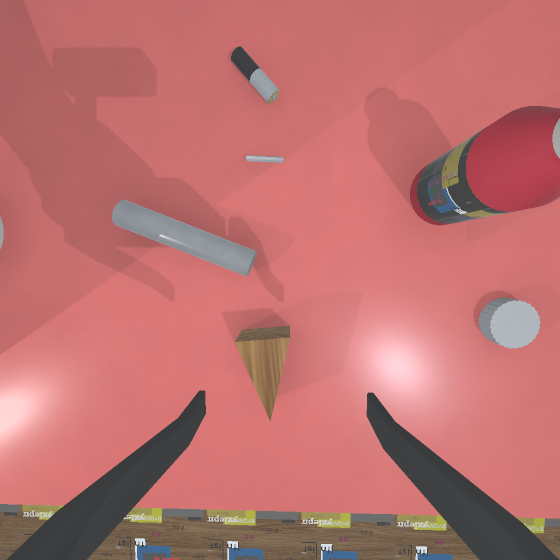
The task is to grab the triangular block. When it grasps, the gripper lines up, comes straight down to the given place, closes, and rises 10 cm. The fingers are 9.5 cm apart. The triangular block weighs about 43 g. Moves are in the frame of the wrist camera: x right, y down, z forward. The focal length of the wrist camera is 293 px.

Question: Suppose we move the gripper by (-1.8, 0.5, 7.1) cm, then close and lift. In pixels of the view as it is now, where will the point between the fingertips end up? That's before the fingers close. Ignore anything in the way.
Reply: (262, 373)

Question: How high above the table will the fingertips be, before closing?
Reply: 4.8 cm

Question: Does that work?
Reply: No.
